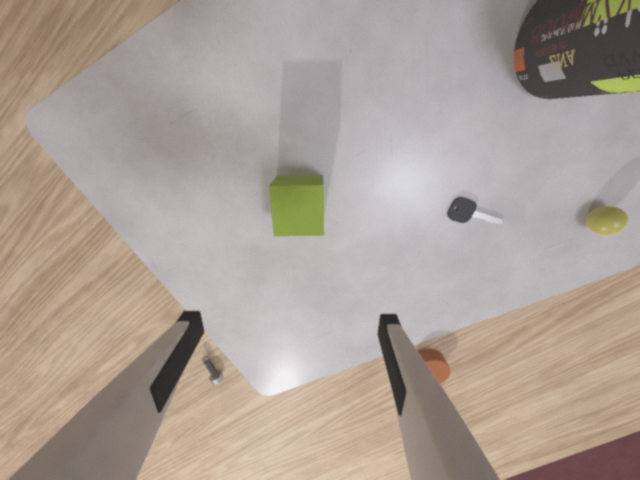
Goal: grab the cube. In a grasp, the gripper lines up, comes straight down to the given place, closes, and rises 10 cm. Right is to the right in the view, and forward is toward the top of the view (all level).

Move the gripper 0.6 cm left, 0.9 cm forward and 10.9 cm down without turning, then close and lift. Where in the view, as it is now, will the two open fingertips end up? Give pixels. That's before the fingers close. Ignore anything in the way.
(250, 213) and (342, 214)

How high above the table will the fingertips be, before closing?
4.4 cm

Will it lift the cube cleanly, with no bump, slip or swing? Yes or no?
No
